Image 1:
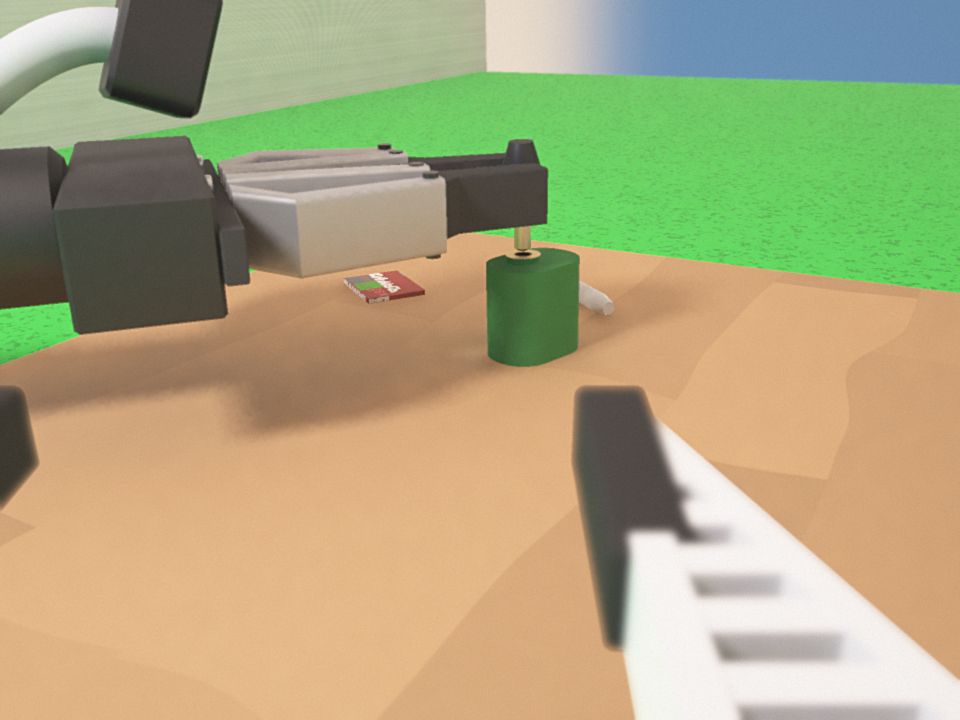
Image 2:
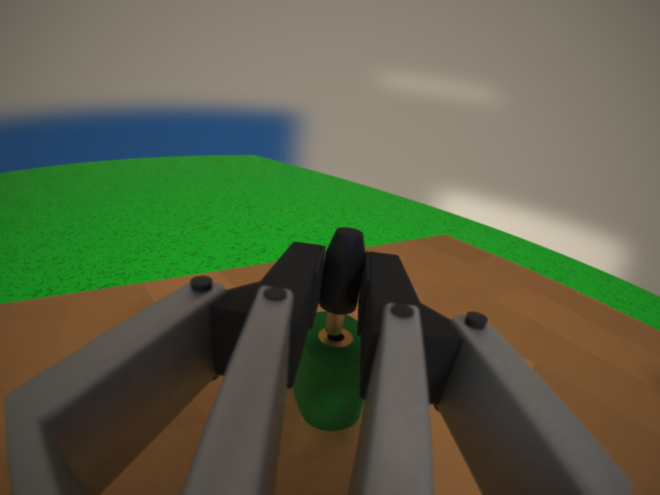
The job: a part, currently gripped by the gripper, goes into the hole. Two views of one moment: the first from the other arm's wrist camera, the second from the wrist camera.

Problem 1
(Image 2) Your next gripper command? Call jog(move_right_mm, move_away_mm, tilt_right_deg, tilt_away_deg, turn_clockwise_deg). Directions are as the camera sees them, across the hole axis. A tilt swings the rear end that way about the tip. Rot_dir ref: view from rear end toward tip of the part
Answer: jog(1.1, -0.3, -2, 1, 0)
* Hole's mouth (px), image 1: (523, 254)
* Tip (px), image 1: (522, 249)
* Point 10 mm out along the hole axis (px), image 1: (522, 224)
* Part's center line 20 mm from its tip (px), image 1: (521, 188)
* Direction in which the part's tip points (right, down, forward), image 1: [0.03, 0.92, 0.40]
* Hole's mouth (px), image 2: (335, 336)
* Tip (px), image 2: (332, 332)
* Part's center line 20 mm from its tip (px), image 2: (341, 278)
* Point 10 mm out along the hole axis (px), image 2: (339, 310)
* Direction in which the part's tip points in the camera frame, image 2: [-0.13, 0.92, 0.36]
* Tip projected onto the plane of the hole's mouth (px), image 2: (332, 335)
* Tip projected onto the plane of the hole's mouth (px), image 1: (522, 253)
